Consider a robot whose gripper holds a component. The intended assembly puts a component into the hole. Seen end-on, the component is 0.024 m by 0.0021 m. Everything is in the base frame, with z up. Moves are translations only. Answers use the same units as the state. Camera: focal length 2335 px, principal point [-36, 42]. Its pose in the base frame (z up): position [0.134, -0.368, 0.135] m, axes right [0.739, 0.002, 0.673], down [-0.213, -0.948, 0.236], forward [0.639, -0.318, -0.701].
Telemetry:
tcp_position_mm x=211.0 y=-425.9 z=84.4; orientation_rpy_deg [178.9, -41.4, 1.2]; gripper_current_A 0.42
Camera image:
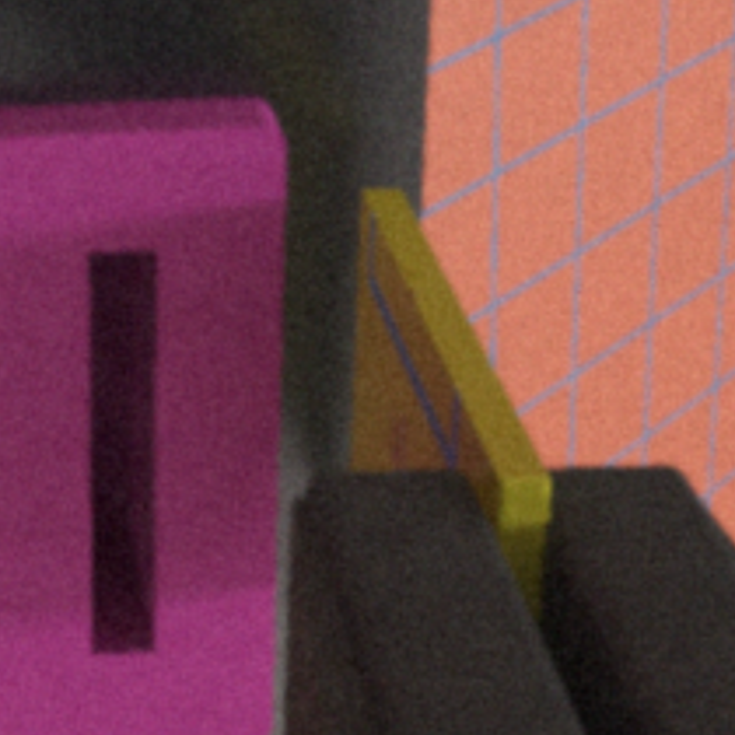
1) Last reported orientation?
[178.9, -41.4, 1.2]
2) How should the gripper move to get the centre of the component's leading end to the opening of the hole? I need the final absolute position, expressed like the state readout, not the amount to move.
x=200.8 y=-430.3 z=75.2
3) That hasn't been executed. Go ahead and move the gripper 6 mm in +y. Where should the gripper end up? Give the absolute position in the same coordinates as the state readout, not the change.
x=211.0 y=-419.9 z=84.4
